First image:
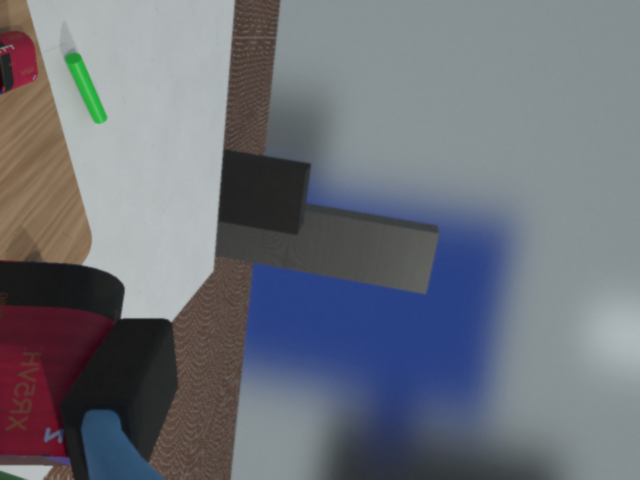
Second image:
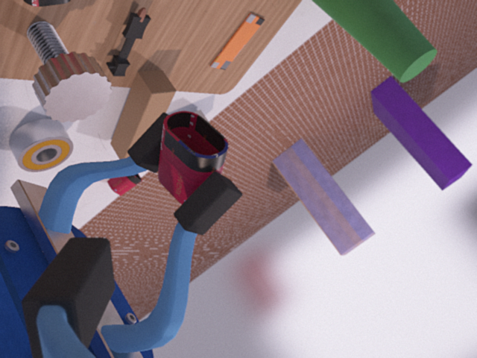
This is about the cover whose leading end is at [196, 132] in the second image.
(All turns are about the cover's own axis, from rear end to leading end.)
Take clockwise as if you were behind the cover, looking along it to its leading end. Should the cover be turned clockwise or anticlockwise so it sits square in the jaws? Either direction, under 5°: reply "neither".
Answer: Anticlockwise
